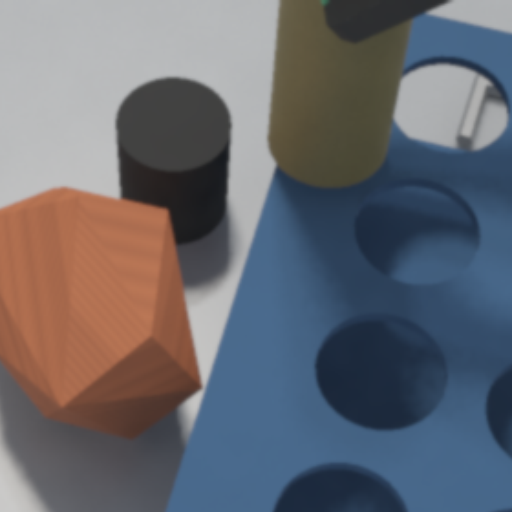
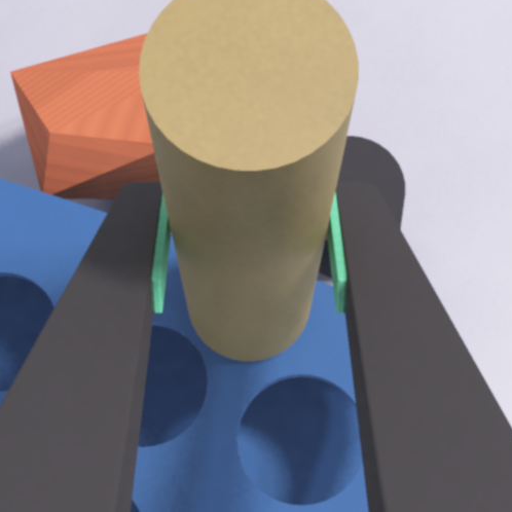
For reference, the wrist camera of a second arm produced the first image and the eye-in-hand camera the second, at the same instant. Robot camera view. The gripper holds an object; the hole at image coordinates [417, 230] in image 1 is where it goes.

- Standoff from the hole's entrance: 2.0 mm
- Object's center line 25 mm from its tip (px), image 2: (249, 259)
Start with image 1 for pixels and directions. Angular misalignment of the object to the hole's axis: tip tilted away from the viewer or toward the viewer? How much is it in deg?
Toward, 5 degrees
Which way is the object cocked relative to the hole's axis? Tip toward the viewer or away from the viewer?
Toward
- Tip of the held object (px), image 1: (327, 141)
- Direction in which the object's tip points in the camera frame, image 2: [0.02, 0.31, 0.95]
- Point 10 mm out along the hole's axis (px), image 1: (426, 196)
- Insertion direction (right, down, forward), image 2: [0.10, 0.32, 0.94]
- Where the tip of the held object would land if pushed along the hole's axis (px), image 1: (326, 148)
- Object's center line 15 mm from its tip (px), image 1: (336, 79)
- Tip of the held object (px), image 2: (249, 300)
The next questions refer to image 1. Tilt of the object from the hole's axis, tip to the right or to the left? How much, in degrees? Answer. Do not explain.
Right, 1 degree
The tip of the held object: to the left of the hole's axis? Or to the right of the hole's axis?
Left
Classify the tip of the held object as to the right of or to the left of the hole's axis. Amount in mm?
Left, 18.5 mm
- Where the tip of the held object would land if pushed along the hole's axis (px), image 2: (250, 303)
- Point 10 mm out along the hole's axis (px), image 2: (134, 371)
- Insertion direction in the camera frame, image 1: [-0.02, 0.43, 0.90]
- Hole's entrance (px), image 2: (144, 383)
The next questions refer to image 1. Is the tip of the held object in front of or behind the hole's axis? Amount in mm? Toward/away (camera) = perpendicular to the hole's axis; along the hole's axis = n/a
Behind, 13.5 mm
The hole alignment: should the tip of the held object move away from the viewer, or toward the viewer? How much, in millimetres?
Toward, 13.5 mm
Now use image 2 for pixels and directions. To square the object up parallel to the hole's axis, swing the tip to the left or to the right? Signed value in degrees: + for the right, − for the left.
5
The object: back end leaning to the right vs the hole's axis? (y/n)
Yes
